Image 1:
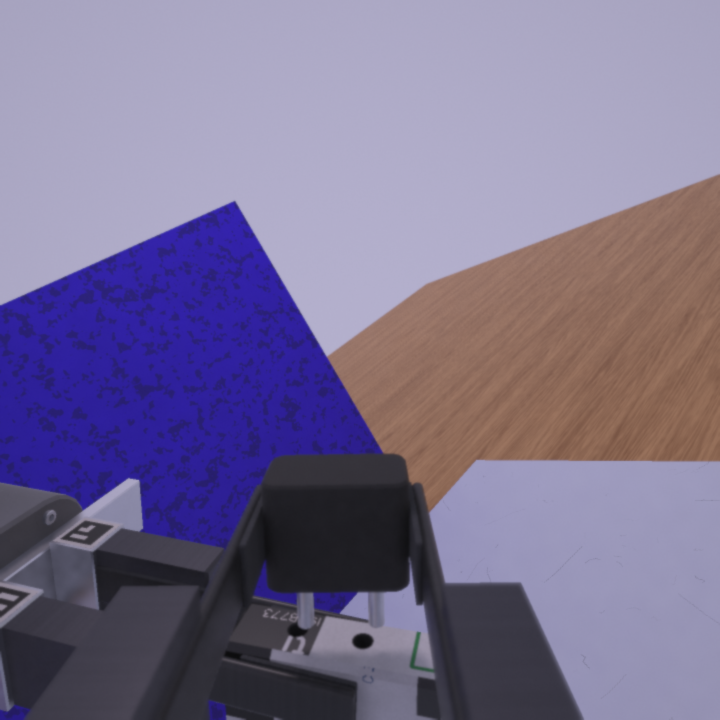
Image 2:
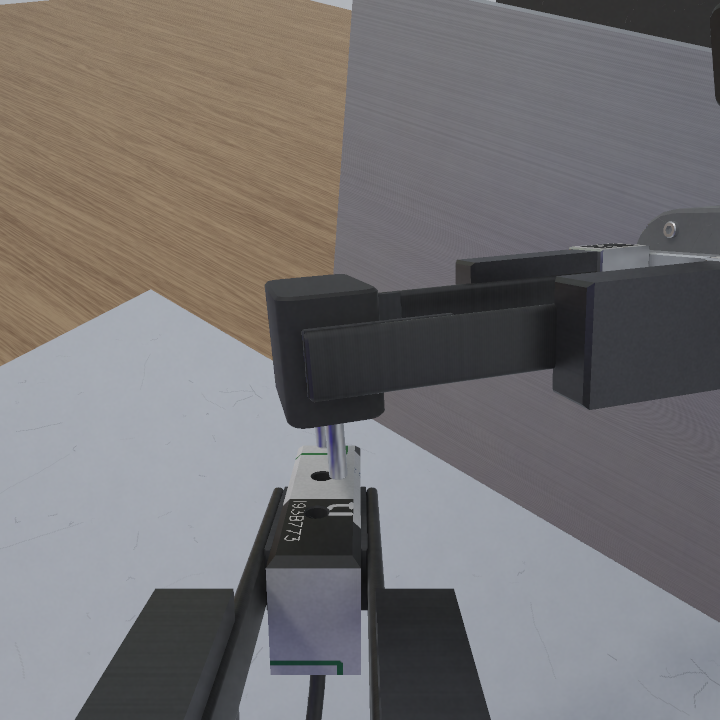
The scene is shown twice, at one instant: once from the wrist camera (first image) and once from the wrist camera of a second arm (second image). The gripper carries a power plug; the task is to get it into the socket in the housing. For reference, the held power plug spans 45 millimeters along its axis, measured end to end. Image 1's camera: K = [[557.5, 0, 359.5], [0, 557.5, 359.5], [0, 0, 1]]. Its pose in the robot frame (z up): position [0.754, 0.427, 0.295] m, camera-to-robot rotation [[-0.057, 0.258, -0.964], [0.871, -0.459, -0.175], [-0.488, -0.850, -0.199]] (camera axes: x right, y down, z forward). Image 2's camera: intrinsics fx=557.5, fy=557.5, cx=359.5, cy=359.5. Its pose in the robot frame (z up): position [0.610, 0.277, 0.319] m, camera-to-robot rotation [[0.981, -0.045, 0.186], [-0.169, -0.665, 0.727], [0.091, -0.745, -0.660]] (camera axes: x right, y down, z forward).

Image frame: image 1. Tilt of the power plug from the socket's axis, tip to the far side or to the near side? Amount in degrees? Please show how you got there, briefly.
Tip at (341, 624)
30 mm back along its center line: (338, 521)
If it were straight, that would be at (338, 525)
The difference has a component of 4.4 px to the far side
At about 2.09 px/mm, that's 4.4 / 2.09 = 2.1 mm
Its tail end leans asin(2.1 / 30) = 4° that way, so its tip points to the near side
So: 4 deg to the near side
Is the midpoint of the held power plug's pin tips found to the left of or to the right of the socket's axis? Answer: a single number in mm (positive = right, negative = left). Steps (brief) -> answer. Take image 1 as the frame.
Tip at (341, 624), socket at (329, 635)
Gap along the axis ≈ 6.7 mm
Pushed straight in, it lands at (342, 645)
Its miss has a component of 11.9 px right
Scale that way ≈ 3.63 px/mm
Offset = 11.9 / 3.63 = 3.3 mm
So: 3.3
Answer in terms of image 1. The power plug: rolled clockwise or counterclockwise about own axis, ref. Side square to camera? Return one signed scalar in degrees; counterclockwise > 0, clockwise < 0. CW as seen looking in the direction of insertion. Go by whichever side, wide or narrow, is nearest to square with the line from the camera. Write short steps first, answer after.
Across its tip, its midline runs from (298, 624) to (384, 624)
Square to the camera, that would run from (298, 626) to (384, 622)
So it's rolled about 4° clockwise
So: -4
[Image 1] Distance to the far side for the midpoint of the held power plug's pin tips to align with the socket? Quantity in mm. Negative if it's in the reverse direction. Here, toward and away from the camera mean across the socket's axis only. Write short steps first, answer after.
Image 1: tip at (341, 624), socket at (329, 635)
Image 2: tip at (331, 460), socket at (319, 492)
Let g be the gap along the axis, d the offset away from image 1's camera, and s the offset to the right in image 1
s ≈ 3.3 mm
In image 1 it looks 2.4 mm out along the axis: 0.75 g + 0.66 d - 0.01 s = 2.4
In image 2 it looks 3.1 mm across the axis (right is positive): -0.97 d - 0.23 s = 3.1
Solving: g = 6.7 mm, d = -4.0 mm
So: 4.0
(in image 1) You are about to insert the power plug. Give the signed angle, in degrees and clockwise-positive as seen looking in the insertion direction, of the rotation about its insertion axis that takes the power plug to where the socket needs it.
+14°
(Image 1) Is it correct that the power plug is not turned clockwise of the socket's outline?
Yes
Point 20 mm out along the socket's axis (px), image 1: (327, 573)
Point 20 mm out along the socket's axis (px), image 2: (318, 416)
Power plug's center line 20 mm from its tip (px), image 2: (324, 384)
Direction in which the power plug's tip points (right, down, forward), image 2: [0.07, 0.96, 0.26]
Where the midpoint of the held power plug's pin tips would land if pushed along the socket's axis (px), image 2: (331, 484)
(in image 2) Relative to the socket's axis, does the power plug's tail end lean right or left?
Left
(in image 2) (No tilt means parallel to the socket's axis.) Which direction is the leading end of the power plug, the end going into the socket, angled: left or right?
right
